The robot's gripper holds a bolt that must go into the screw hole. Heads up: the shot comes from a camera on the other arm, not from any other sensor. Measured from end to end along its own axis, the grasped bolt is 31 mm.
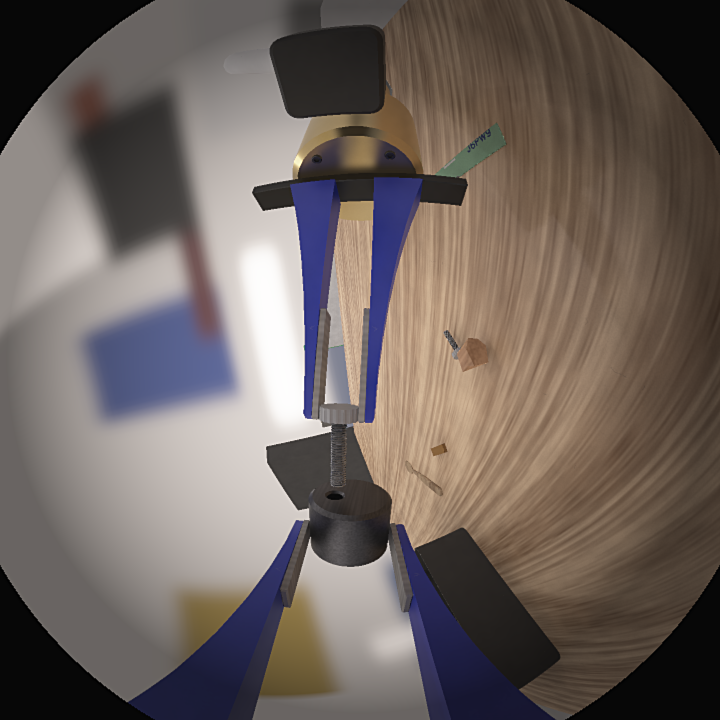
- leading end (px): (338, 484)
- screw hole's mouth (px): (334, 495)
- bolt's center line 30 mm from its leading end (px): (339, 407)
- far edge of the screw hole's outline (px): (335, 491)
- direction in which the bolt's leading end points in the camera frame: [-0.03, 1.00, -0.01]
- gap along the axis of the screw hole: 6 mm
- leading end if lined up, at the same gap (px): (335, 482)
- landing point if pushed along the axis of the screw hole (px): (337, 497)
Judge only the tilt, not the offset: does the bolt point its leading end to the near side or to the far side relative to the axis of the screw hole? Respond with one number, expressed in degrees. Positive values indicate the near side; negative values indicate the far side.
0.0
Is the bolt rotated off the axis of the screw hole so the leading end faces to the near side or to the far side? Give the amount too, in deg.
0.0°
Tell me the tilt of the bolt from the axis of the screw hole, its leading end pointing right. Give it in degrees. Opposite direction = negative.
0.0
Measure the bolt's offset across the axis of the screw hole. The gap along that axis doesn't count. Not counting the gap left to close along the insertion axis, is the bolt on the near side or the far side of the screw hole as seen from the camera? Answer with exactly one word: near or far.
near
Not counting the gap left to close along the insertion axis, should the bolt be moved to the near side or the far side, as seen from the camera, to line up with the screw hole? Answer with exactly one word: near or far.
far
